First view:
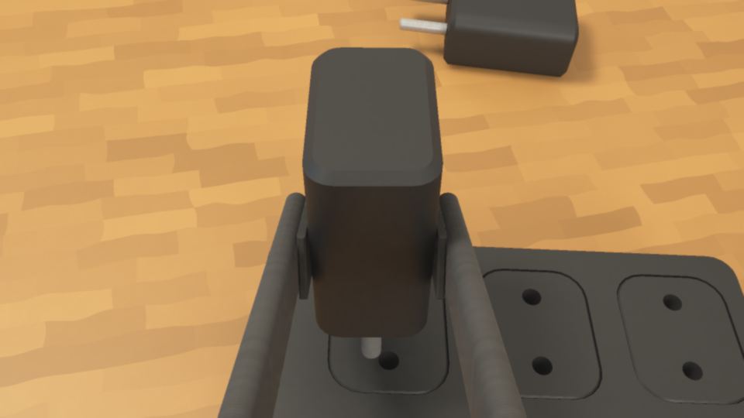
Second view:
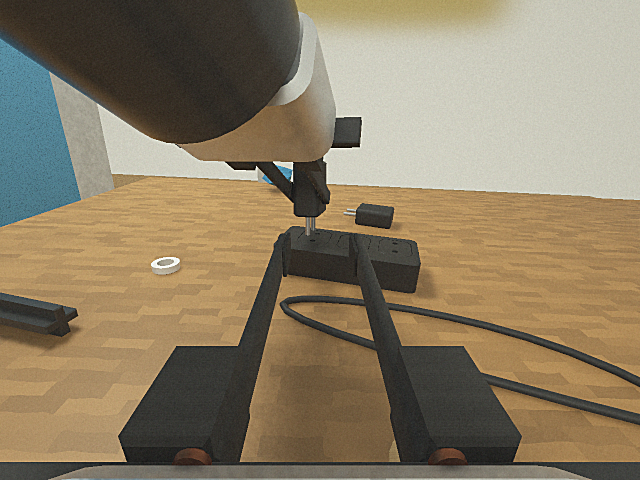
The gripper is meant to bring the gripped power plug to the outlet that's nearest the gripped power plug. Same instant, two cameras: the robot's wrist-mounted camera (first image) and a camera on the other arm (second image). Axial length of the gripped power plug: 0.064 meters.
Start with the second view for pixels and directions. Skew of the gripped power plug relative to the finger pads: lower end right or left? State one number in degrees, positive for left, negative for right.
0
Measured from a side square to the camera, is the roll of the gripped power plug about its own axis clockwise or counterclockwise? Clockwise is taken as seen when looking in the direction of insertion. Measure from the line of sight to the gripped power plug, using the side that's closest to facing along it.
Clockwise
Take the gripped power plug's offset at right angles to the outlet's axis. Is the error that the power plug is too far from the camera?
Yes
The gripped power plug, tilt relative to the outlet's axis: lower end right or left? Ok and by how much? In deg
Right, 2°
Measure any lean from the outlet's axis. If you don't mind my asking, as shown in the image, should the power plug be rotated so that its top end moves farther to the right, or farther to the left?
Its top end should move 2° farther to the right.
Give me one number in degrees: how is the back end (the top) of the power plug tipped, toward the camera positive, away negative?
-6°
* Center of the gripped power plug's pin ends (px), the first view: (371, 317)
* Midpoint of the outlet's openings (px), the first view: (388, 324)
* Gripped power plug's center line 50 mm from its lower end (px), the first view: (372, 162)
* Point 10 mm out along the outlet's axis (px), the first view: (392, 303)
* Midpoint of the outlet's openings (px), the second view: (315, 237)
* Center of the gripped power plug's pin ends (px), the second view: (310, 232)
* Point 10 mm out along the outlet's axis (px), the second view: (315, 226)
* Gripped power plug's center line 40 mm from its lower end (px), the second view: (310, 189)
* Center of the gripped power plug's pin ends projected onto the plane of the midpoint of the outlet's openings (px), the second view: (310, 236)
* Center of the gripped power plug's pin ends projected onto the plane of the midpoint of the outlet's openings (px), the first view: (370, 325)
